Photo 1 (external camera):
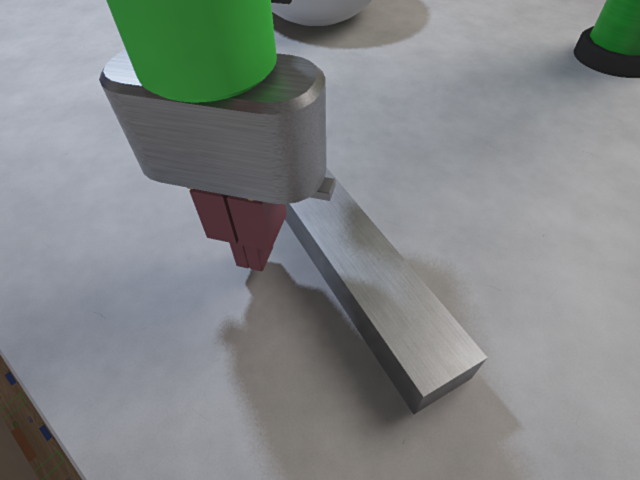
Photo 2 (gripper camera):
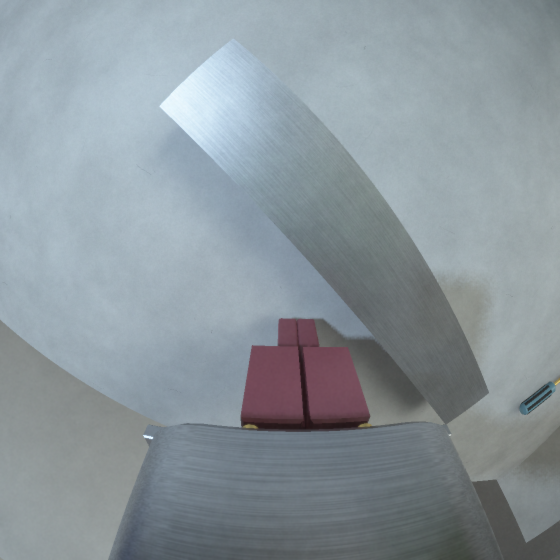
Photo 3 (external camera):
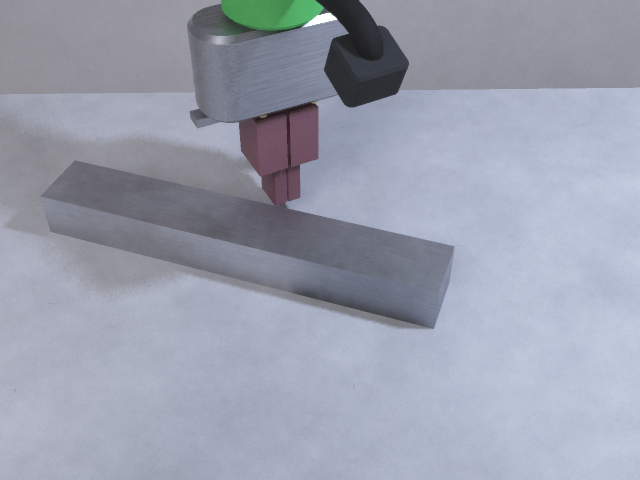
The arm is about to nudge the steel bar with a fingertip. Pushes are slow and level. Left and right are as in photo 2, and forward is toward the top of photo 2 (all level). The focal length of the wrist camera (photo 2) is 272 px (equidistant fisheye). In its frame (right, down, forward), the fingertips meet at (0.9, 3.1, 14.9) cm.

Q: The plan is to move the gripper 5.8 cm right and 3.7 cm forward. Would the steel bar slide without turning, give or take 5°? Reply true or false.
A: false
